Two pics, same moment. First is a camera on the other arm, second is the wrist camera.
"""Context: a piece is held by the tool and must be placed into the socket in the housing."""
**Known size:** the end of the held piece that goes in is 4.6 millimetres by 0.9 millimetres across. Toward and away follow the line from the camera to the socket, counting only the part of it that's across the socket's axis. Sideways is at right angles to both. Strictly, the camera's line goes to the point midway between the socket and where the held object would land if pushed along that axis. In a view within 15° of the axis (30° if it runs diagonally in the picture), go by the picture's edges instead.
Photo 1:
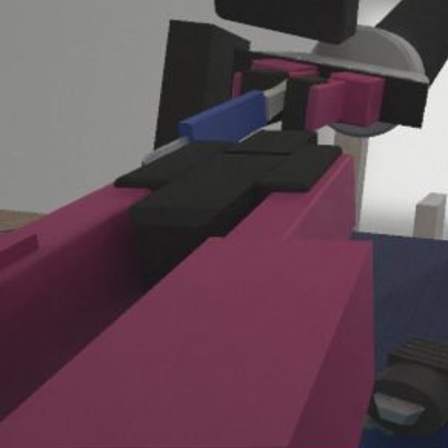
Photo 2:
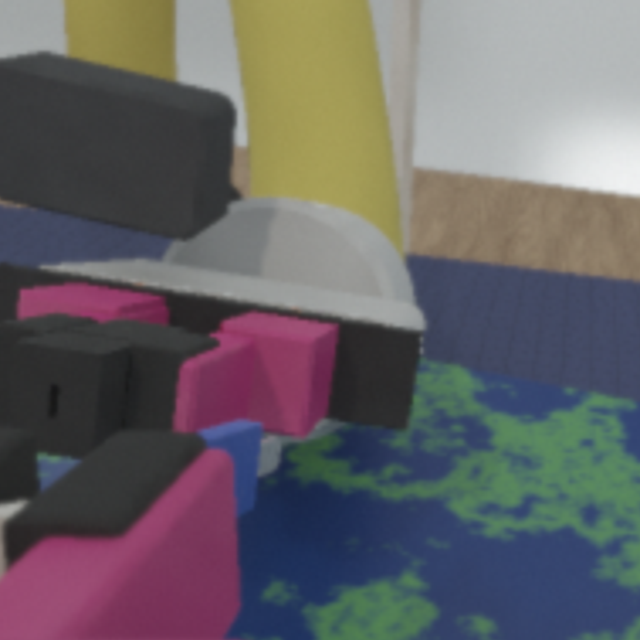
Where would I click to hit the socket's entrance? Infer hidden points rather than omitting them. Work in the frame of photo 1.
(291, 164)
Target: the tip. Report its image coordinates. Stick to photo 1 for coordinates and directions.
(143, 167)
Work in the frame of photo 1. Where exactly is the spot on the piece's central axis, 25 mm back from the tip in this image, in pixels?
(213, 131)
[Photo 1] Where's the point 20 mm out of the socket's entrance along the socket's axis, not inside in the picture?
(319, 140)
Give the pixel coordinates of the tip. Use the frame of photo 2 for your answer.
(278, 451)
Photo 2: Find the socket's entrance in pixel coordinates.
(53, 402)
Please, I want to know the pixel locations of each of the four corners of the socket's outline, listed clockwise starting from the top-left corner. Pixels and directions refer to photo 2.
(50, 384), (59, 385), (56, 419), (47, 418)
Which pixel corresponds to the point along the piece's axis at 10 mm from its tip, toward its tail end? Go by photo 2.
(256, 460)
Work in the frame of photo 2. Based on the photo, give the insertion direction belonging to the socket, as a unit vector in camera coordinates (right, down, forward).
[-0.07, -0.16, 0.98]
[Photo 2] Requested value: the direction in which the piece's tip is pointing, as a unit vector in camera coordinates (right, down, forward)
[0.01, -0.08, 1.00]
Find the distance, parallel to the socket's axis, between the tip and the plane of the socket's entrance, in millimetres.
1 mm
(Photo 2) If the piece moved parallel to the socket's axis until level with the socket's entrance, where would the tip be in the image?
(279, 450)
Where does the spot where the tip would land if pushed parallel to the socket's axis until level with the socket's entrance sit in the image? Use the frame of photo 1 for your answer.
(141, 168)
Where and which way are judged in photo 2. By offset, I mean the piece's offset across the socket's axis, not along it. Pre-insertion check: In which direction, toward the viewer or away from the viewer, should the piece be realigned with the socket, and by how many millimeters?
Away from the viewer, 24 mm
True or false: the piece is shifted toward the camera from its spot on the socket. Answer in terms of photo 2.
True
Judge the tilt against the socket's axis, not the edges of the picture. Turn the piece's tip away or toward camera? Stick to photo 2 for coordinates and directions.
away
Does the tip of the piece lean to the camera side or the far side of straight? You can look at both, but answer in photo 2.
It leans to the camera side, by 2°.
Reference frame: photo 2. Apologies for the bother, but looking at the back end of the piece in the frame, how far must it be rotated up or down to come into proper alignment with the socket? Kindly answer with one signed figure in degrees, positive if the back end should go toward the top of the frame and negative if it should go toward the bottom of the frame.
-7°
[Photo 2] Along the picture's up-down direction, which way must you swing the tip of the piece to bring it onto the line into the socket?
Upward
